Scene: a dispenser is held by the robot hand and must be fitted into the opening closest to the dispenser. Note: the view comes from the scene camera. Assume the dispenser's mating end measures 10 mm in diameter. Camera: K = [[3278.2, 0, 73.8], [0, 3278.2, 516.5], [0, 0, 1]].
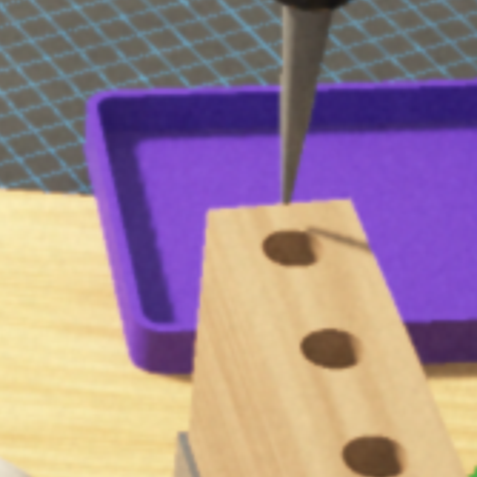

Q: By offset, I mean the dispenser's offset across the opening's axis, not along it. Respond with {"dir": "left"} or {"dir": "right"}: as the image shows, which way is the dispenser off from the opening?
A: {"dir": "left"}
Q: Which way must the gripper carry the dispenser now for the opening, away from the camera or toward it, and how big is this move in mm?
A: Toward the camera, 8.5 mm.
